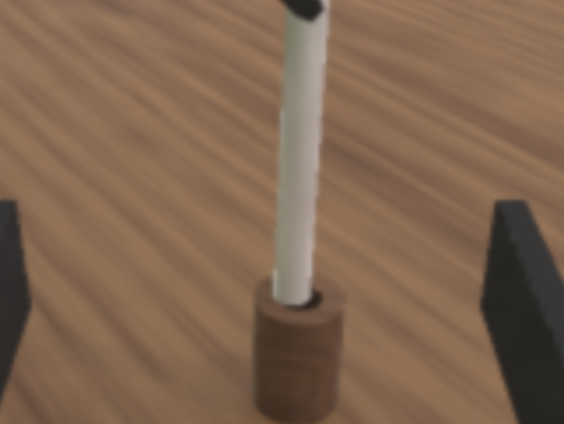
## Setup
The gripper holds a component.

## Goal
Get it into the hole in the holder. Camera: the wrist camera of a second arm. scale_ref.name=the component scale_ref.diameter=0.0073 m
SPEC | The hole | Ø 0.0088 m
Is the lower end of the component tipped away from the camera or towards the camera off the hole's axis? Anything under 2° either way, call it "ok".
ok
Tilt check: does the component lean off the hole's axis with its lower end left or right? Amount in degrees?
0°
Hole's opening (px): (300, 296)
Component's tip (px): (291, 294)
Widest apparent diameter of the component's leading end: 36 px
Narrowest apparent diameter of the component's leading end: 22 px
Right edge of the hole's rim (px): (322, 298)
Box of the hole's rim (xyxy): [278, 284, 322, 309]
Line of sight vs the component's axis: 54°
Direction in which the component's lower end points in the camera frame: [-0.03, 0.88, 0.46]
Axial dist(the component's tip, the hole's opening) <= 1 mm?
Yes
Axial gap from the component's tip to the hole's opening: 0 mm
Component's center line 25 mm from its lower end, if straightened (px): (297, 184)
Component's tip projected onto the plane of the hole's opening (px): (291, 295)
